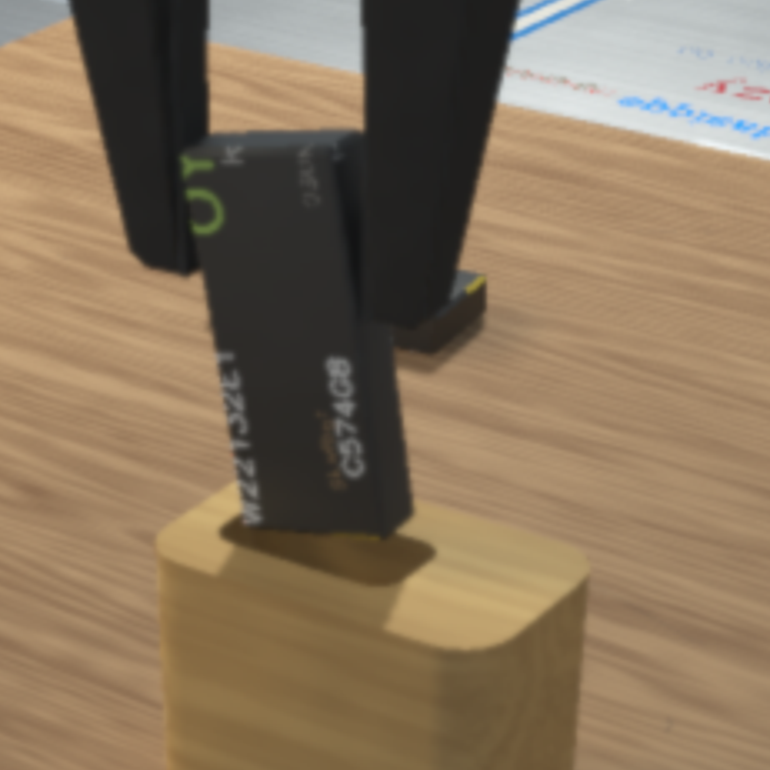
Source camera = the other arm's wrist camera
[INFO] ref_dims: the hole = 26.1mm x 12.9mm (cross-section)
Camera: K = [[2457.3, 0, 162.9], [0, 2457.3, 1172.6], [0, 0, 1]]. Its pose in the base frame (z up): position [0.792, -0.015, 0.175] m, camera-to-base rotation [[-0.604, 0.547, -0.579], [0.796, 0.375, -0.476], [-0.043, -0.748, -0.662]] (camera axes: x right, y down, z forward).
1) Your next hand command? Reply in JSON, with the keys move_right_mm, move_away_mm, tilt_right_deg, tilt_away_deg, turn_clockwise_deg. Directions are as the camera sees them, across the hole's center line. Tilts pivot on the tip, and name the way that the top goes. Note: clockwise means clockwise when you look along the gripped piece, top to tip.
{"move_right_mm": -0.4, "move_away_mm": -0.8, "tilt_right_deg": 8, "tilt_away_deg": -6, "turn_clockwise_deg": 2}

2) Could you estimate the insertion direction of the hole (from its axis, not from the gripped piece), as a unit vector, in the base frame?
[0.00, 0.00, -1.00]

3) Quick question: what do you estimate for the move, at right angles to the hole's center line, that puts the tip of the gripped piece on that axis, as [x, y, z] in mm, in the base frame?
[0.9, 0.1, 0.0]

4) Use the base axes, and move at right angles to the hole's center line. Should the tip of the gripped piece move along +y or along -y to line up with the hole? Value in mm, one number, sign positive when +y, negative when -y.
0
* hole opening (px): [326, 541]
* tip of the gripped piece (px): [329, 524]
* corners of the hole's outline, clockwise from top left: [205, 535], [268, 494], [448, 548], [388, 592]
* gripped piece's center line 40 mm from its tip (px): [277, 177]
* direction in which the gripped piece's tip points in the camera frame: [0.18, 0.80, 0.57]
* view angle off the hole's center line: 63°
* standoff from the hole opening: 2 mm
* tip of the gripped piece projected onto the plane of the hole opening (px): [329, 538]
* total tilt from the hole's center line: 10°
